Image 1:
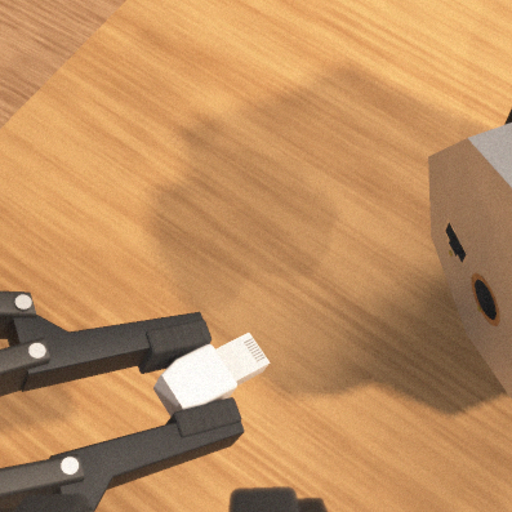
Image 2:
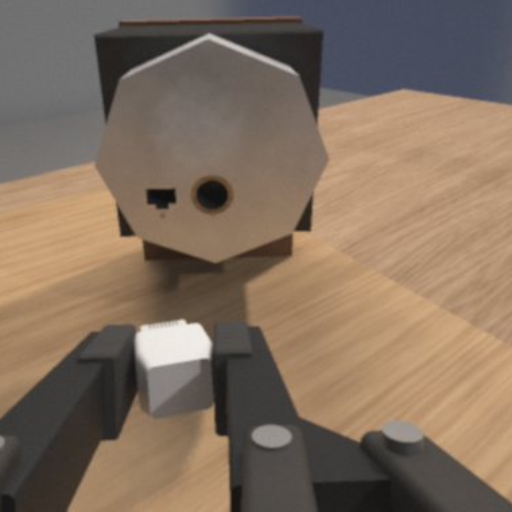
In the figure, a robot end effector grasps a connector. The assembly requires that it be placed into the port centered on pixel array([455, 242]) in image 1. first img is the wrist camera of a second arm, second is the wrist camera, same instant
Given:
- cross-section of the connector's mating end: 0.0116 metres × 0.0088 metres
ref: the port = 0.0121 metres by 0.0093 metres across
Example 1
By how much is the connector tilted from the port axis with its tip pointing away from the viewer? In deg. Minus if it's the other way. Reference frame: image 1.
26
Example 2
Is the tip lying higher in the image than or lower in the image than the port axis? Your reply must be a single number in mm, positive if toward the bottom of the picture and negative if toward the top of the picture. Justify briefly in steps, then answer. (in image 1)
Tip at [256, 351], port at [455, 242]
Gap along the axis ≈ 71.0 mm
Pushed straight in, it lands at [461, 274]
Its miss has a component of 32.4 px toward the bottom of the picture
Scale that way ≈ 3.14 px/mm
Offset = 32.4 / 3.14 = 10.3 mm
Answer: 10.3
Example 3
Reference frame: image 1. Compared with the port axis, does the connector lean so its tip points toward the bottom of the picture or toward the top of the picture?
up
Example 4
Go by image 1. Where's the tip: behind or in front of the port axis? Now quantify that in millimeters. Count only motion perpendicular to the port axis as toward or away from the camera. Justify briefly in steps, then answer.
Image 1: tip at [256, 351], port at [455, 242]
Image 2: tip at [163, 334], port at [161, 196]
Let g be the gap along the axis, d the offset away from image 1's camera, and s the offset downward in image 1
s ≈ 10.3 mm
In image 1 it looks 69.0 mm out along the axis: 0.95 g + 0.33 d - 0.01 s = 69.0
In image 2 it looks 35.4 mm out along the axis: 0.42 g + 0.91 d - 0.02 s = 35.4
Solving: g = 70.4 mm, d = 6.6 mm
Answer: 6.6 mm behind
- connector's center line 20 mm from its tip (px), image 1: [205, 378]
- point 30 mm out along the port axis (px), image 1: [369, 274]
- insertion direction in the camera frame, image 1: [0.93, -0.33, 0.14]
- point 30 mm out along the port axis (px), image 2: [151, 232]
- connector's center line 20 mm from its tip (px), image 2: [172, 362]
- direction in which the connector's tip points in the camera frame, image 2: [-0.24, 0.02, 0.97]
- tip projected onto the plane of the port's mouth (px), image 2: [182, 215]
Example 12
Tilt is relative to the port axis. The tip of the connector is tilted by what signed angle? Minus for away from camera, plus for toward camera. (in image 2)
-26°
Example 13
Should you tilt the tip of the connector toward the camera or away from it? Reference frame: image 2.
toward
